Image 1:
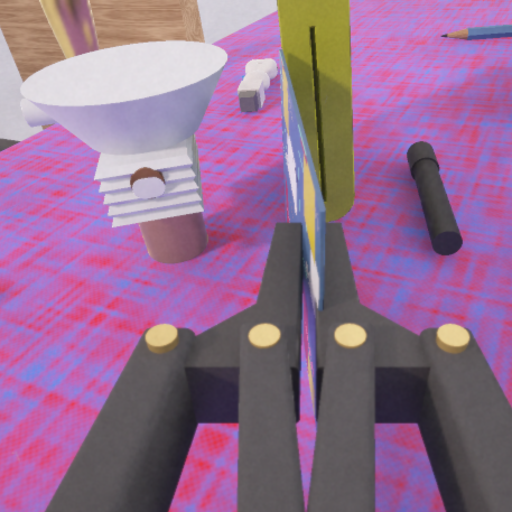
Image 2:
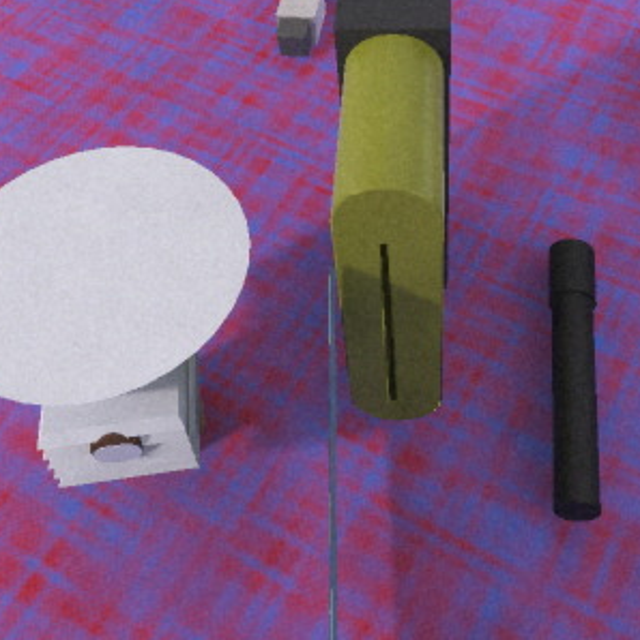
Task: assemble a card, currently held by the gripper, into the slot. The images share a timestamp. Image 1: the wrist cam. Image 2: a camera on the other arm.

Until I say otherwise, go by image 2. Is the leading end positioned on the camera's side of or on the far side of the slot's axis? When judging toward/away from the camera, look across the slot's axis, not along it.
far side
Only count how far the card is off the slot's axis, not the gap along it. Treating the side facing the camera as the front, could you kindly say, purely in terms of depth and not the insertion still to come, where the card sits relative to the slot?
Behind it
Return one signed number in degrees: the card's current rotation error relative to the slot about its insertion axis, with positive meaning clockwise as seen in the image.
4.3
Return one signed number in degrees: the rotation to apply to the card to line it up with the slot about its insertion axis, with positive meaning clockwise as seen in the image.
-4.3
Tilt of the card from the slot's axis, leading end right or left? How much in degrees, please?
left, 4.4°
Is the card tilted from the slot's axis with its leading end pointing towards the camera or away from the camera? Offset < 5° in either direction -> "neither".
neither
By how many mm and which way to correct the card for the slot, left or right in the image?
10.7 mm right
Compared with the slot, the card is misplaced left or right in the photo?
Left
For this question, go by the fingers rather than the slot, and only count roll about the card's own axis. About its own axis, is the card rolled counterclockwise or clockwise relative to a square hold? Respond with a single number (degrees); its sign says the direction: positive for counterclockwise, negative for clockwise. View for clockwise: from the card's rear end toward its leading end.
0.0
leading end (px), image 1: (284, 142)
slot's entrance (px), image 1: (318, 124)
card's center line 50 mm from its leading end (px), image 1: (300, 231)
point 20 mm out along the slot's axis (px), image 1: (322, 153)
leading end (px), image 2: (331, 348)
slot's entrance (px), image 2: (388, 331)
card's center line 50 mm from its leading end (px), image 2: (332, 625)
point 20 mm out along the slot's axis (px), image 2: (384, 429)
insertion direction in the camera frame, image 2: [0.04, -0.71, 0.71]
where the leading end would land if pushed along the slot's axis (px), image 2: (332, 342)
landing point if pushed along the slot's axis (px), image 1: (284, 140)
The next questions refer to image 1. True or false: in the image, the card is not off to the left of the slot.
False
